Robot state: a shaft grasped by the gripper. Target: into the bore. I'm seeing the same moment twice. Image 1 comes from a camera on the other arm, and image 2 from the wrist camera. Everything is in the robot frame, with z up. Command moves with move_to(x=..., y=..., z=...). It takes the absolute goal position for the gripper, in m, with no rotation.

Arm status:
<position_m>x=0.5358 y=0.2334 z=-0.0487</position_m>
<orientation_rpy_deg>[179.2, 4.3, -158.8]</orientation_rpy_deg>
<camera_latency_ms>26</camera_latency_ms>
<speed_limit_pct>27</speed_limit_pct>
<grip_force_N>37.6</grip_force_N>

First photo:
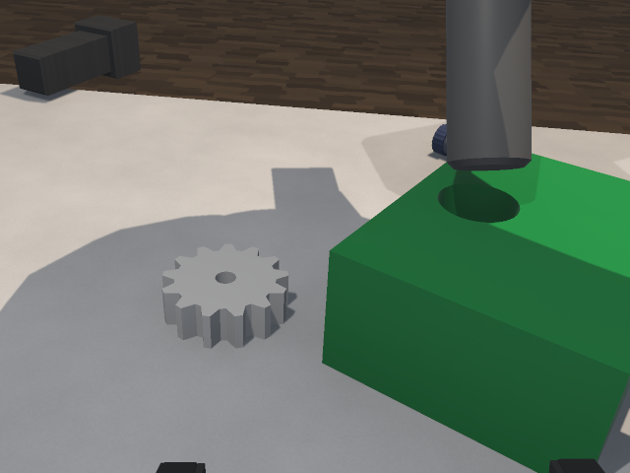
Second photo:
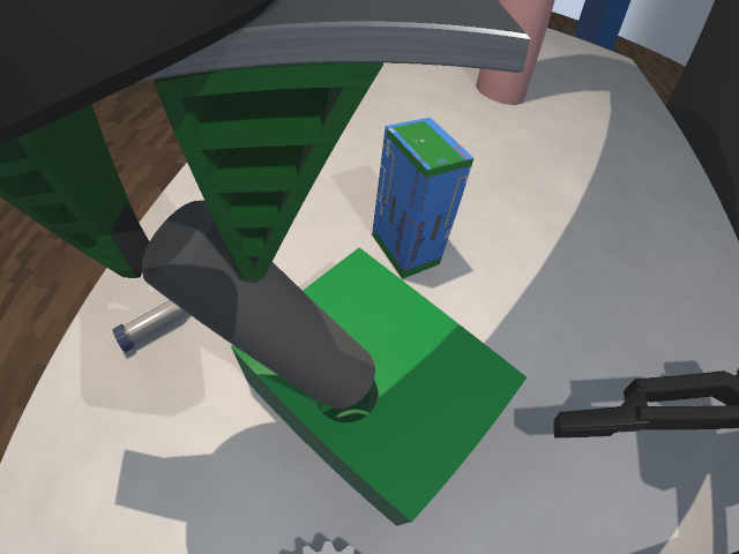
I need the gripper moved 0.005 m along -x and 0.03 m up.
move_to(x=0.5308, y=0.2334, z=-0.0187)

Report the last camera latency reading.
26 ms
